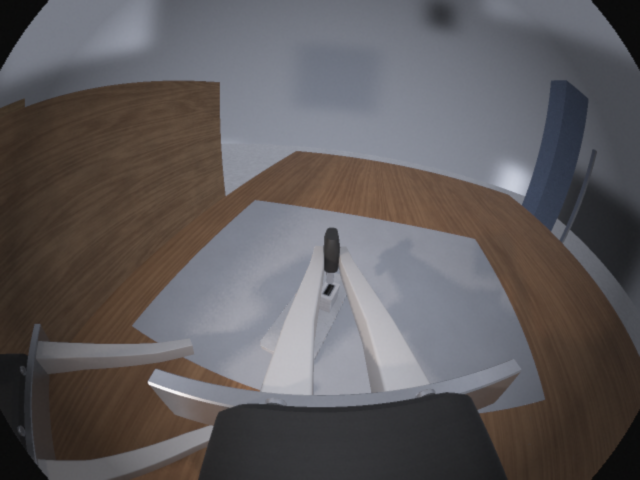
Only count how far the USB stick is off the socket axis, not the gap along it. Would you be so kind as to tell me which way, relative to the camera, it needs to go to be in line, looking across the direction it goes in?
Away from the camera
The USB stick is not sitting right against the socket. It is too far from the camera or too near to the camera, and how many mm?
Too near to the camera, by 8 mm.
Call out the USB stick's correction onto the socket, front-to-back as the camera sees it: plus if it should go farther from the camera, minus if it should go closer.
+8 mm
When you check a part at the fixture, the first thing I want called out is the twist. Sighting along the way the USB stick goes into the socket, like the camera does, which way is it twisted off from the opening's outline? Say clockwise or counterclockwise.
counterclockwise
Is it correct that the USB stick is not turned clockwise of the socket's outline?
Yes
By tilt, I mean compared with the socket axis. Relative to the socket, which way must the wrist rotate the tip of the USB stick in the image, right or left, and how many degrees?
Left, 3 degrees
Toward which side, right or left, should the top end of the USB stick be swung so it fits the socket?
right
